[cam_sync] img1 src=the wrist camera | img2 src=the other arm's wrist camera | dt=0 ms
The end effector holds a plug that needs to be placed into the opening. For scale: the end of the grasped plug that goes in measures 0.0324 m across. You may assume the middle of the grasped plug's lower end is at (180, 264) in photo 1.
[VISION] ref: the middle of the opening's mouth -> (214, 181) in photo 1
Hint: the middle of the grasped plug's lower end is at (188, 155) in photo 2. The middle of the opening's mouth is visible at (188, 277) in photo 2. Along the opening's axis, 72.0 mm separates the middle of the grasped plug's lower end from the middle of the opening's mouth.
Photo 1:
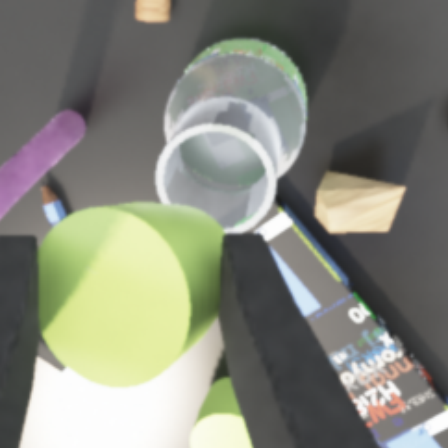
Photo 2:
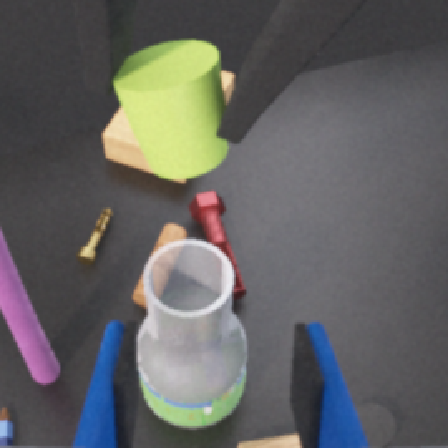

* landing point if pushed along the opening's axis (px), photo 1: (215, 165)
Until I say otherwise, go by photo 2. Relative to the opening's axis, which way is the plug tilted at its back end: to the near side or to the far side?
far side
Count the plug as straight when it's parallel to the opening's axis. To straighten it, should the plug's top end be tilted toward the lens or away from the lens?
Toward the lens, 17 degrees.
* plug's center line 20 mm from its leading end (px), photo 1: (141, 282)
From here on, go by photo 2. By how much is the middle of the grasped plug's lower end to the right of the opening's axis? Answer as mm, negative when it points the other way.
1.8
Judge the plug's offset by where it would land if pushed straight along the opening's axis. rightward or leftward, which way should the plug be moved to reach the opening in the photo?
leftward
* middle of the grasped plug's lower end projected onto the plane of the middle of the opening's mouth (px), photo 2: (192, 266)
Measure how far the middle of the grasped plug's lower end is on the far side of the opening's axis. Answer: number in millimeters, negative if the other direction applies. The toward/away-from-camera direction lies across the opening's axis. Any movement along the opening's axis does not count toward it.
5.2
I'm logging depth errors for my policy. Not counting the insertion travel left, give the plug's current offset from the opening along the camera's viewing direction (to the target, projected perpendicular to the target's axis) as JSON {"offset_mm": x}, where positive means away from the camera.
{"offset_mm": 5.2}
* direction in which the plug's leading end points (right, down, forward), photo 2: [0.19, 0.69, 0.70]
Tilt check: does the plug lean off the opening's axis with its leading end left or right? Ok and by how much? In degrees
11 degrees right
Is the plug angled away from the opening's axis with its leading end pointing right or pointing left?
right
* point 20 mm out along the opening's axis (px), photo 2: (187, 250)
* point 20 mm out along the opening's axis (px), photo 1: (207, 204)
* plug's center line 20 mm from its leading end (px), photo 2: (175, 105)
